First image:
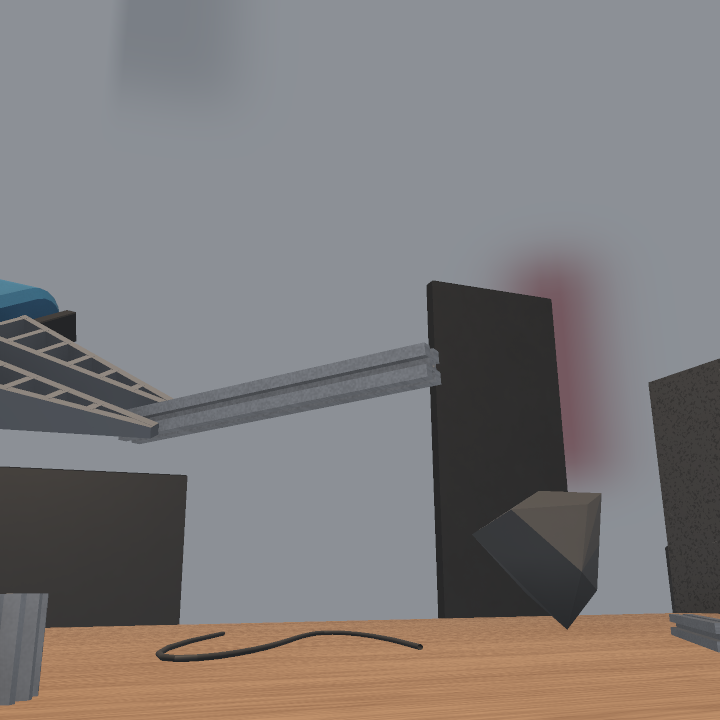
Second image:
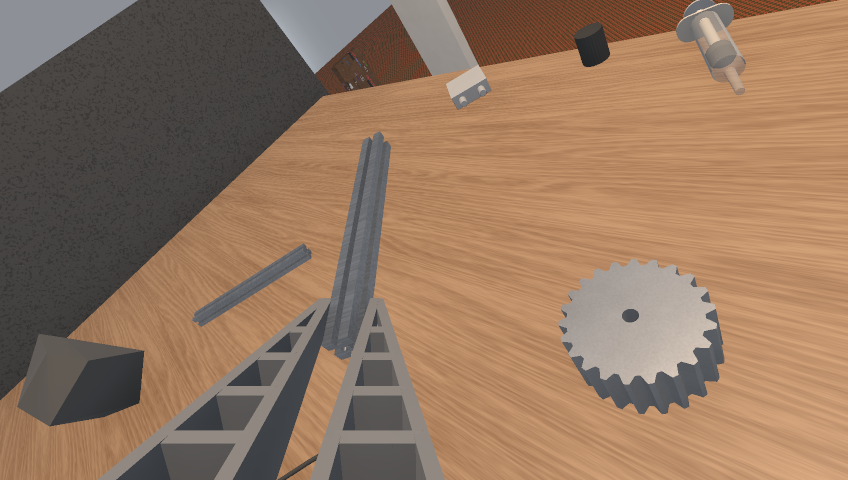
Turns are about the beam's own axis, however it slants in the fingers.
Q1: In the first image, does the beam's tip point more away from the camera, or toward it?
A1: toward
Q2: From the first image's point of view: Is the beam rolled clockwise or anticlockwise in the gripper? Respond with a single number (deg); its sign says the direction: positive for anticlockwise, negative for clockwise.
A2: -29.7
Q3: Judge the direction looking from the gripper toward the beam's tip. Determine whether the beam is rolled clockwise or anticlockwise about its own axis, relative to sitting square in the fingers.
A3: anticlockwise
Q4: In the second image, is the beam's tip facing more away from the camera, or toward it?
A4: away
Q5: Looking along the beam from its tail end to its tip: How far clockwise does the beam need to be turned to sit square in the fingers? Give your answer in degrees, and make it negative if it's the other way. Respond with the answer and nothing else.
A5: 29.7
